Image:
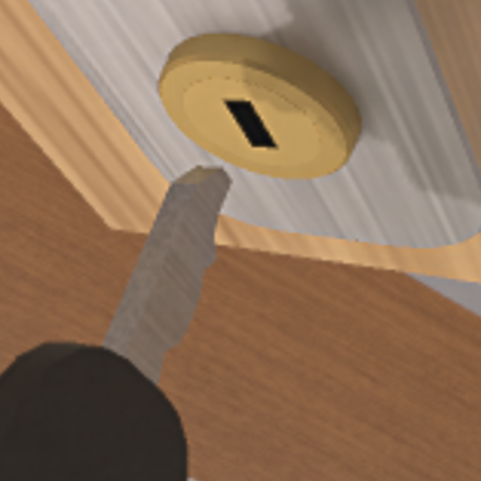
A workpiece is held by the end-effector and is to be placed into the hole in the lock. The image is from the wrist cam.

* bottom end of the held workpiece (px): (214, 173)
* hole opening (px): (251, 123)
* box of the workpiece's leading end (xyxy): [196, 165, 232, 180]
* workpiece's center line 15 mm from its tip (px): (146, 335)
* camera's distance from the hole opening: 11.5 cm
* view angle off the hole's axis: 63°
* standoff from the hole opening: 6.9 mm
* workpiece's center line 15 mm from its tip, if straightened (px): (140, 334)
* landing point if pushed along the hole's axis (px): (248, 99)
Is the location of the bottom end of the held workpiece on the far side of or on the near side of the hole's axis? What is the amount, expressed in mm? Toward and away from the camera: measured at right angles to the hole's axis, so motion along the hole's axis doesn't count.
near side, 3.6 mm
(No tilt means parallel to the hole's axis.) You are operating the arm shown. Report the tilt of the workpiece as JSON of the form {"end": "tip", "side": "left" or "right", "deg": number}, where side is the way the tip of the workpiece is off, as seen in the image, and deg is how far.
{"end": "tip", "side": "left", "deg": 2}
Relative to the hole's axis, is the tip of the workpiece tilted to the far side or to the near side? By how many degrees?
far side, 1°
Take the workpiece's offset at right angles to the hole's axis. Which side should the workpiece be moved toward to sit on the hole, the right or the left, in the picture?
right
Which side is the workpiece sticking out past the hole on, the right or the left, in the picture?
left
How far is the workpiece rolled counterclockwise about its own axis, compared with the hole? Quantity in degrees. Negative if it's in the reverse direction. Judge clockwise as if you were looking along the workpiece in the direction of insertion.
1
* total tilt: 2°
